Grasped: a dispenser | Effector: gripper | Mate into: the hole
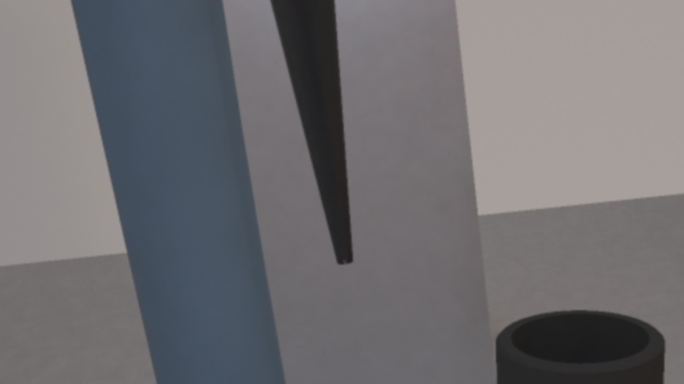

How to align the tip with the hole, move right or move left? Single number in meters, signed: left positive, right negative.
-0.0278

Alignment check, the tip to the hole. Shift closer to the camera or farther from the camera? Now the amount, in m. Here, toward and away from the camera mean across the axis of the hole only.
0.0036 m closer

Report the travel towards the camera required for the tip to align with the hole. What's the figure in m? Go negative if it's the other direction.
0.0036

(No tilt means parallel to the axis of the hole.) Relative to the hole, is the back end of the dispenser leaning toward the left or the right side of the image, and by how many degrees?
Toward the left side, 5 degrees

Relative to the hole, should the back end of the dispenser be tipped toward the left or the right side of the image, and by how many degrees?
Toward the right side, 5 degrees
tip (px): [345, 262]
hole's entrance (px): [580, 337]
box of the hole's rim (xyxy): [511, 314, 649, 363]
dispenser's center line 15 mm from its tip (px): [325, 136]
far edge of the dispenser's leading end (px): [346, 260]
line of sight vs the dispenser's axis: 76 deg
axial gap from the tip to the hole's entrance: 0.0094 m
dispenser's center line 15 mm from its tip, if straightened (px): [335, 136]
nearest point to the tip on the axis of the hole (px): [580, 263]
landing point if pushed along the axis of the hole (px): [351, 335]
